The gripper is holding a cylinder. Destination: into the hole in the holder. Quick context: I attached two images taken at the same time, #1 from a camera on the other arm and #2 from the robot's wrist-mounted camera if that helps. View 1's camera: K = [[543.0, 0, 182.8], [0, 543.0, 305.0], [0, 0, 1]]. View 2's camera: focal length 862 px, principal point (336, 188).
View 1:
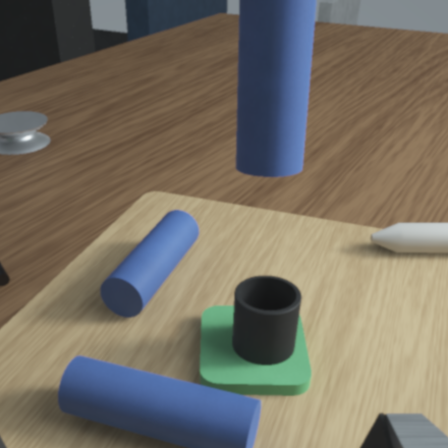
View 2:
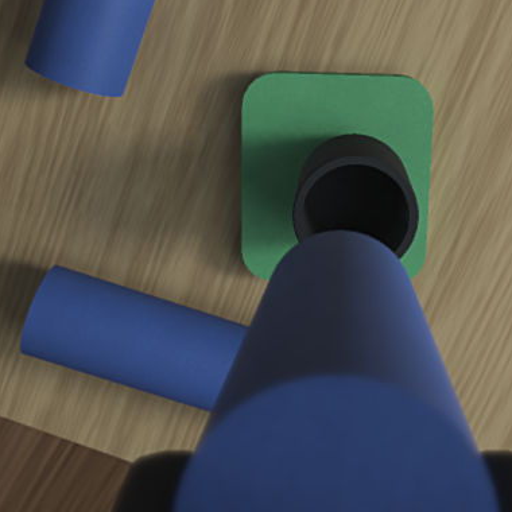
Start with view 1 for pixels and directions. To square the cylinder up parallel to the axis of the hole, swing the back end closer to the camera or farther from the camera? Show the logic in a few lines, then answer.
If it were straight, the cylinder would be seen about 67° from end-on
It's seen about 75° from end-on
Its back end leans 75 - 67 = 8° farther from the camera, so its tip points closer to the camera
Final answer: closer
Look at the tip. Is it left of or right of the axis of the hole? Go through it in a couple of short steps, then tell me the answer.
Tip at (268, 167), hole at (267, 293)
Gap along the axis ≈ 59.7 mm
Pushed straight in, it lands at (258, 293)
Its miss has a component of 8.9 px left
Scale that way ≈ 2.23 px/mm
Offset = 8.9 / 2.23 = 4.0 mm
Final answer: left
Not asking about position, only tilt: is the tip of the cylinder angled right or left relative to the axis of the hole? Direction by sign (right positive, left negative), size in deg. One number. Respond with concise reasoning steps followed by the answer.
Tip at (268, 167)
50 mm back along its center line: (276, 21)
If it were straight, that would be at (279, 24)
The difference has a component of 4.0 px left
At about 3.01 px/mm, that's 4.0 / 3.01 = 1.3 mm
Its back end leans asin(1.3 / 50) = 1° that way, so its tip points right
Final answer: 1
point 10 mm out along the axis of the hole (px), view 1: (269, 275)
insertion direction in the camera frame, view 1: [0.02, 0.80, 0.60]
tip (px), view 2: (339, 304)
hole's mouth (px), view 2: (355, 216)
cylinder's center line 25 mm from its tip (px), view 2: (339, 343)
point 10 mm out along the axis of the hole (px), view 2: (356, 228)
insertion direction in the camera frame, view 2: [0.00, -0.22, 0.97]
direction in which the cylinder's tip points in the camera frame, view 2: [0.01, -0.09, 1.00]
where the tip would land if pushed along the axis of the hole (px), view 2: (339, 215)
